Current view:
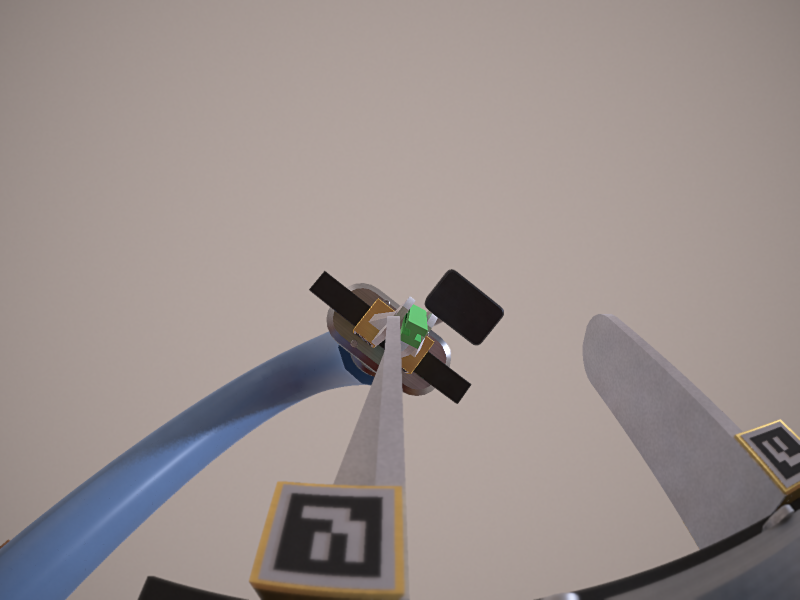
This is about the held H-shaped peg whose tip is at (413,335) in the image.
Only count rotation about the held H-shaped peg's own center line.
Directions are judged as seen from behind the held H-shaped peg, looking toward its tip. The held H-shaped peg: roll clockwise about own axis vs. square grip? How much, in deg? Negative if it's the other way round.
10.4
